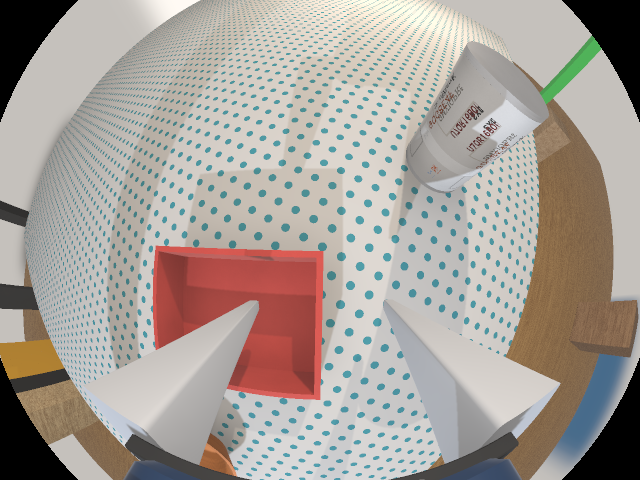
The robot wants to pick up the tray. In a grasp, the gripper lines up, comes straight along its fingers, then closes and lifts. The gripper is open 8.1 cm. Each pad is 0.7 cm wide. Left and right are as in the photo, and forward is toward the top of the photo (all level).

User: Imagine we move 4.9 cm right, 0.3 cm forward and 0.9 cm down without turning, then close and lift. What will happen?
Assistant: A finger hits the tray on the way in.

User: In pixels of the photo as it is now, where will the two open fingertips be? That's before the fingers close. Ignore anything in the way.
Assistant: (333, 301) and (440, 293)

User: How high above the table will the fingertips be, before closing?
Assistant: 2.0 cm
